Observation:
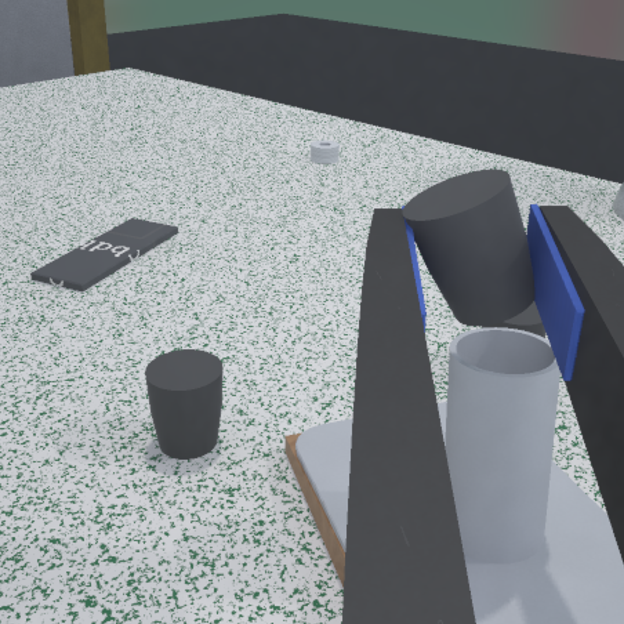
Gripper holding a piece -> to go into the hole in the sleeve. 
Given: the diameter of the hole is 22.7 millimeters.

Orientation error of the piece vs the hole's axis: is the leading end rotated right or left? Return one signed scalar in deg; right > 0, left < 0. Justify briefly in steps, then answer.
Leading end at (494, 303)
20 mm back along its center line: (465, 222)
If it were straight, that would be at (500, 215)
The difference has a component of 34.4 px left
At about 4.83 px/mm, that's 34.4 / 4.83 = 7.1 mm
Its rear end leans asin(7.1 / 20) = 21° that way, so its leading end points right
Answer: 21
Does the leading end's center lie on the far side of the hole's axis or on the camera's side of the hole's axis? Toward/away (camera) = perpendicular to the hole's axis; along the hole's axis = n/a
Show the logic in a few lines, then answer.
Leading end at (494, 303), hole at (505, 350)
Gap along the axis ≈ 15.5 mm
Pushed straight in, it lands at (490, 366)
Its miss has a component of 17.3 px towards the camera
Scale that way ≈ 1.97 px/mm
Offset = 17.3 / 1.97 = 8.8 mm
Answer: Camera's side
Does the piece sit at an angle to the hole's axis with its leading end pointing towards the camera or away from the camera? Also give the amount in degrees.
6° away
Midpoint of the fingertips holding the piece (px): (466, 236)
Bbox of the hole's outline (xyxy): [456, 330, 554, 374]
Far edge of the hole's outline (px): (506, 330)
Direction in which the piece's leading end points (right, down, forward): [0.37, 0.87, 0.31]
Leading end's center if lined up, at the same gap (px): (509, 289)
